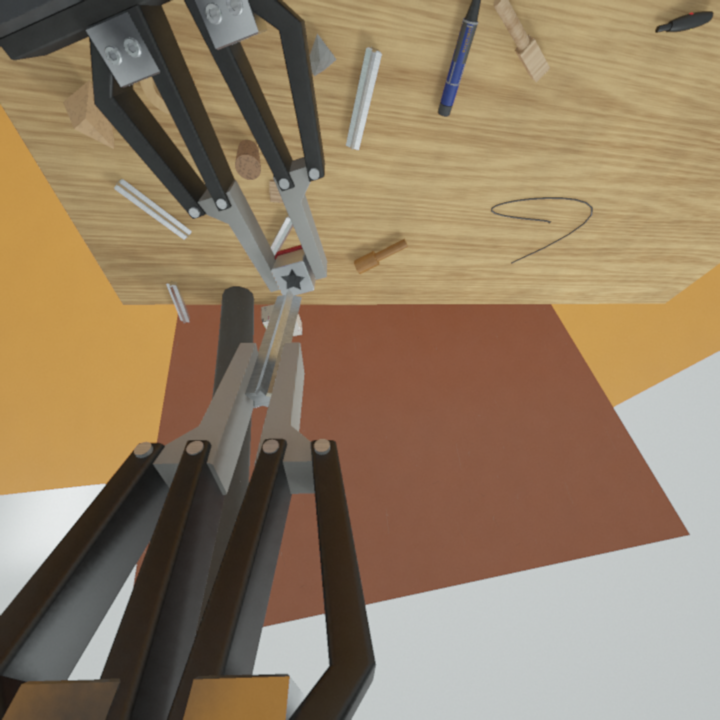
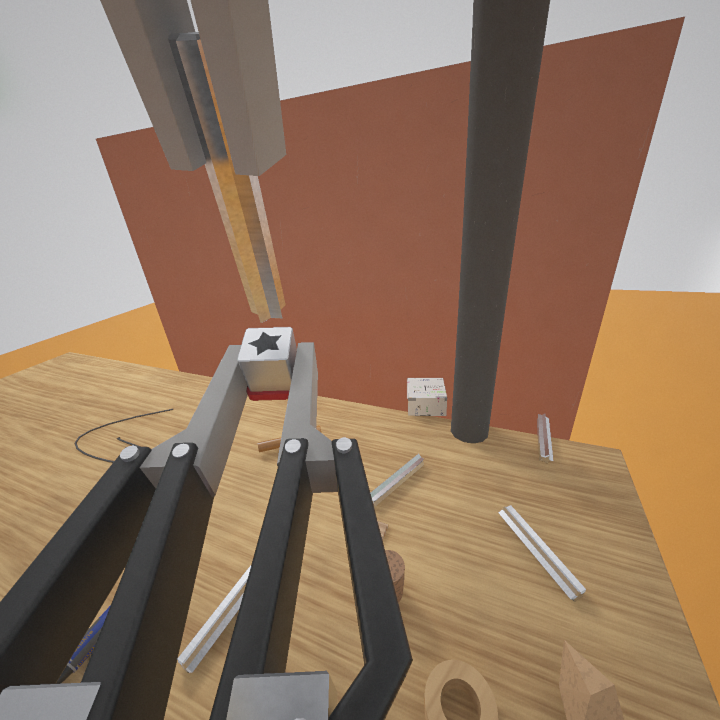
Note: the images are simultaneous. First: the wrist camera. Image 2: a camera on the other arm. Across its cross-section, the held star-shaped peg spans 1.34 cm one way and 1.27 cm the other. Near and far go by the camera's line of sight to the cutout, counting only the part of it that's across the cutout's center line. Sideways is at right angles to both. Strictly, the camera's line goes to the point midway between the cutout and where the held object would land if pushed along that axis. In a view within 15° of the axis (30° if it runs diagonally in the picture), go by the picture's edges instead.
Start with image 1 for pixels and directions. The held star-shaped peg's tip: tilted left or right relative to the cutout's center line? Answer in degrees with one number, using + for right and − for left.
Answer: 0
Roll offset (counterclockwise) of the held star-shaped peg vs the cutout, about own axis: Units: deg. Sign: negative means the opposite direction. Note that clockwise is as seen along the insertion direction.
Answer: -1
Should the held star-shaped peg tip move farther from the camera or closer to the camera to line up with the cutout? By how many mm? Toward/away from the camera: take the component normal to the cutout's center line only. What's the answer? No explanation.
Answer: 7 mm closer
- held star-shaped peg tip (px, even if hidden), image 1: (290, 299)
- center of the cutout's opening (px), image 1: (293, 280)
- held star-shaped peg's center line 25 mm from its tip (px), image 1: (283, 323)
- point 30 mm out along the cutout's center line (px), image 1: (285, 307)
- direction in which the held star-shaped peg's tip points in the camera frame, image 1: [-0.02, -0.64, 0.77]
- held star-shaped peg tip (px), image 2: (270, 313)
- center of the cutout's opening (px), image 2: (265, 342)
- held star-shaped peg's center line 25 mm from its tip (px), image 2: (254, 255)
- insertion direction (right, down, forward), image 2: [0.01, 0.68, 0.73]
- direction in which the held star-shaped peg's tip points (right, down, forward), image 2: [0.01, 0.68, 0.73]
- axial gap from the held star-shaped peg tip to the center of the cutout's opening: 10 mm
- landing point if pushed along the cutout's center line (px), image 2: (275, 332)
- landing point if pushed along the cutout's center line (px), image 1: (292, 290)
